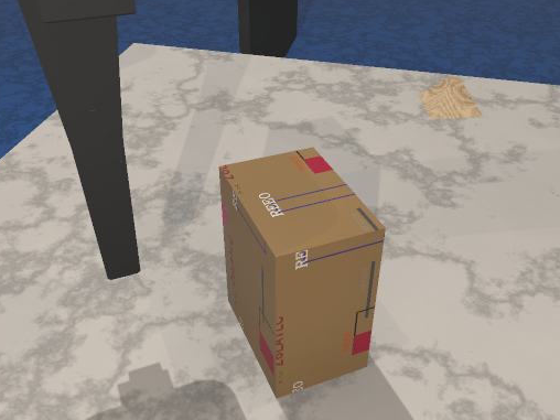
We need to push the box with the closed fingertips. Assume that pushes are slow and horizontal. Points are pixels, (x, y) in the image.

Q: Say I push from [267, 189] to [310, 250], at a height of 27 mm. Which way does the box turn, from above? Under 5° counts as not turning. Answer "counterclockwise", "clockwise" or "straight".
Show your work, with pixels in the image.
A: In the image, it goes mostly down.
The center of mass is at [295, 269]. Projected to the push's height, it's at [294, 288].
The push's line passes right of the center of mass.
Pushing down, right of the center of mass, turns it clockwise.
Answer: clockwise
